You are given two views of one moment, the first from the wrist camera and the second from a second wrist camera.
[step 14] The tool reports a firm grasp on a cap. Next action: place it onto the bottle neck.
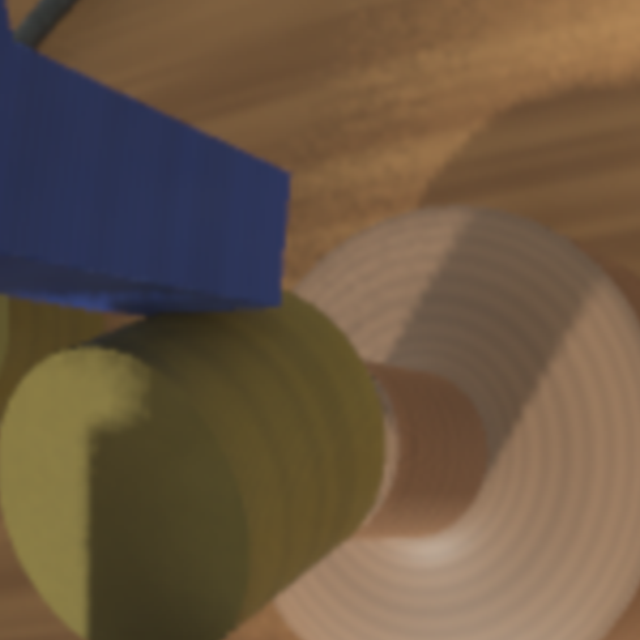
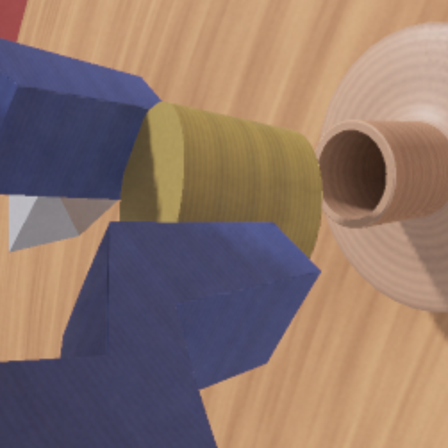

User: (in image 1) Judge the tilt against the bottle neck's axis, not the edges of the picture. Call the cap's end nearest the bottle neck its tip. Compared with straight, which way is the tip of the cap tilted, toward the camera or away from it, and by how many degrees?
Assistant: Away from the camera, 2°

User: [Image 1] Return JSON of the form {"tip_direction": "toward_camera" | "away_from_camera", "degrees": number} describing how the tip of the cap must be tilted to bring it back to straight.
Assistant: {"tip_direction": "toward_camera", "degrees": 2}

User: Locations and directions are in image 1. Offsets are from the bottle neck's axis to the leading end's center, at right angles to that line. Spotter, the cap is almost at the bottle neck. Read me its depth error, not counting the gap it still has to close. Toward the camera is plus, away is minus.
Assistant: +3 mm

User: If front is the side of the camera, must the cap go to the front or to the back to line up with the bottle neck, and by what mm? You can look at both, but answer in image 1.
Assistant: To the back, 3 mm.

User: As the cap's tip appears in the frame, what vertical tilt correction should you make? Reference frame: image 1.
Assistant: Tip tilted down

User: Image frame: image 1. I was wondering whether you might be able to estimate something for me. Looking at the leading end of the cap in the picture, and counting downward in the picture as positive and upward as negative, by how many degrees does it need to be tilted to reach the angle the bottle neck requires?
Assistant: +20°

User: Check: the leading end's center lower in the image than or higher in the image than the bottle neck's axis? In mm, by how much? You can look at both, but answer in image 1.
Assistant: 1 mm higher
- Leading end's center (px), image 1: (265, 423)
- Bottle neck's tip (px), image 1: (318, 447)
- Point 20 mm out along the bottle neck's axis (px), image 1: (149, 434)
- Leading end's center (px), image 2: (279, 211)
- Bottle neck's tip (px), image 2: (350, 174)
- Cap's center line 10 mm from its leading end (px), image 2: (201, 200)
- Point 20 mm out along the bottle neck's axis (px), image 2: (237, 184)
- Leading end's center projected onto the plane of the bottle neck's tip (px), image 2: (343, 202)
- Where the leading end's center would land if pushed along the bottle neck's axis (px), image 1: (359, 432)
